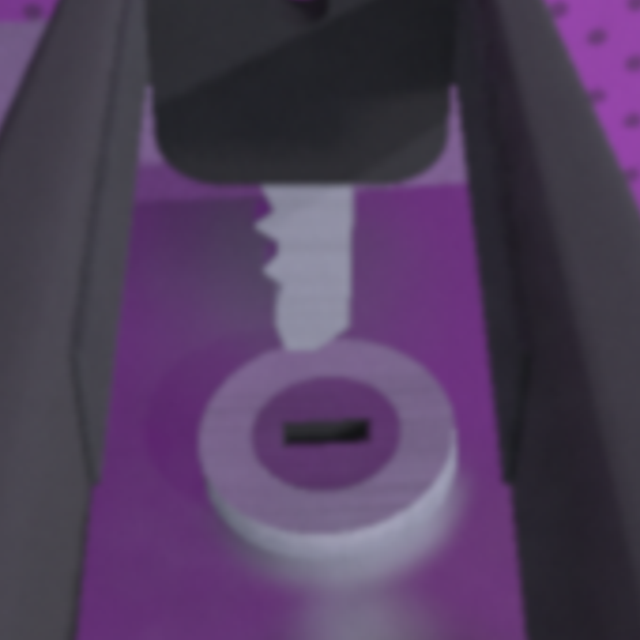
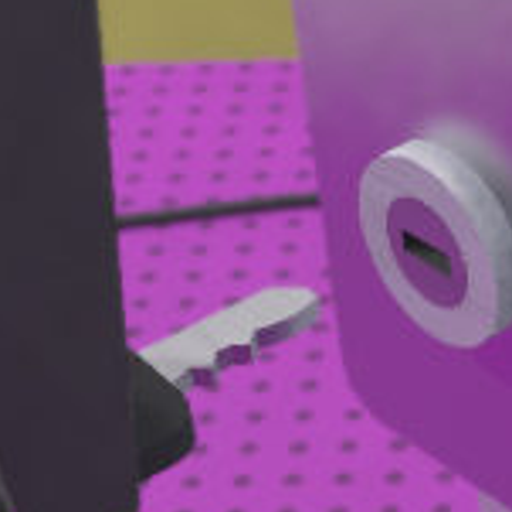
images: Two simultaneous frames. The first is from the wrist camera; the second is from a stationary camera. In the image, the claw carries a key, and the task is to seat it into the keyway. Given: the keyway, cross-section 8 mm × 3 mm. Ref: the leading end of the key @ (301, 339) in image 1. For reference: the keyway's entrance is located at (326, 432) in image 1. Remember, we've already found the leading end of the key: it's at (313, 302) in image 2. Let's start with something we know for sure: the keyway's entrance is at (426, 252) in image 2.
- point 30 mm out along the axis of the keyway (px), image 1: (295, 203)
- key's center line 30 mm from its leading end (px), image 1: (301, 59)
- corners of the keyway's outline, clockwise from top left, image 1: (282, 422), (370, 417), (371, 442), (281, 447)
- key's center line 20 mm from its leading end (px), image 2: (149, 384)
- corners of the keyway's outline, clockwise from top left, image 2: (401, 227), (449, 255), (451, 278), (404, 250)
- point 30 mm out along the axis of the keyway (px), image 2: (207, 376)
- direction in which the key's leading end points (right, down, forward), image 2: [0.77, -0.45, 0.45]
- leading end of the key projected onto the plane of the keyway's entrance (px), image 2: (429, 237)
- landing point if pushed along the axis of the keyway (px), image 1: (317, 453)
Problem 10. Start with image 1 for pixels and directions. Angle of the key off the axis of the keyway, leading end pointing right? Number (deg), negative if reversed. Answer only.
-5
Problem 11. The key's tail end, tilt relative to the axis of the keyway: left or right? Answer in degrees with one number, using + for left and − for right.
-5
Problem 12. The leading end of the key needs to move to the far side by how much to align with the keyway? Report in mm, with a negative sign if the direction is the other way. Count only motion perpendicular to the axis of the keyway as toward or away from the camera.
2
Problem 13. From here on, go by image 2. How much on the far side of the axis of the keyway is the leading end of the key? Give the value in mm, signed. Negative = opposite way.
-2
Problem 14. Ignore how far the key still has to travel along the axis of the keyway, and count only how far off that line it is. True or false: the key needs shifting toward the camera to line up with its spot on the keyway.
False
